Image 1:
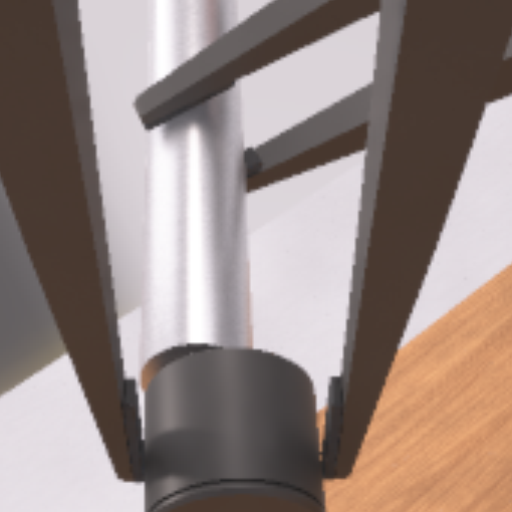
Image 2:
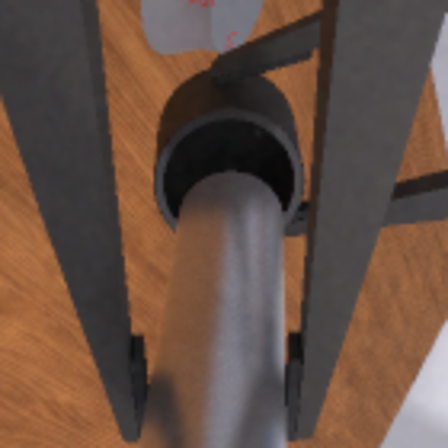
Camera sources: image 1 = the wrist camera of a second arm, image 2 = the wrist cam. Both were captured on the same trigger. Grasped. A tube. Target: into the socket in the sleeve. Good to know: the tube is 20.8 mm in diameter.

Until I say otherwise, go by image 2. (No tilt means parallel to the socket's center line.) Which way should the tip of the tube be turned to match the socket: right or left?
Left
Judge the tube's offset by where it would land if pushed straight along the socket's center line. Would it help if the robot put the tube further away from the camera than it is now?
No
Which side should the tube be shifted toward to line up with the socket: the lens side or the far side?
the lens side
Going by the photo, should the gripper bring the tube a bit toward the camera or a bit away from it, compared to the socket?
A bit toward the camera, 5.9 mm.
